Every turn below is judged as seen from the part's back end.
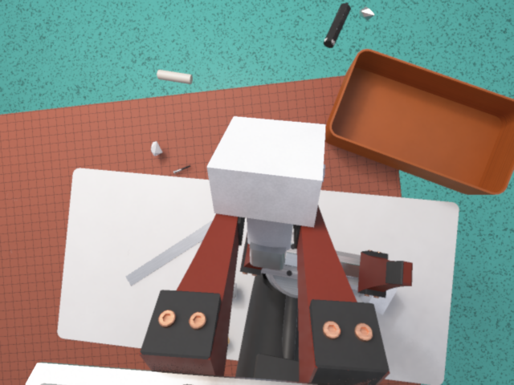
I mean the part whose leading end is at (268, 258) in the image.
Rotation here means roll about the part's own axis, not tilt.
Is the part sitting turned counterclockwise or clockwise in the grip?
clockwise
